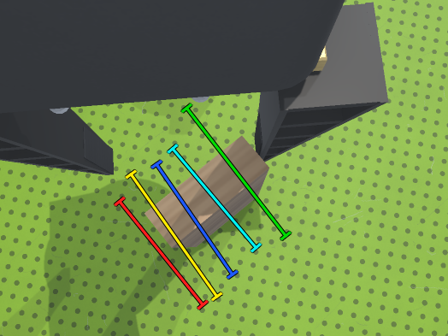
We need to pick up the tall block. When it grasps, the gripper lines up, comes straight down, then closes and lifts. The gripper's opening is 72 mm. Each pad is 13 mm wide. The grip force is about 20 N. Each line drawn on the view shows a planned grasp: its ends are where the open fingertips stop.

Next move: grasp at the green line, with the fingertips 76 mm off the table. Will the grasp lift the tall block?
Yes.
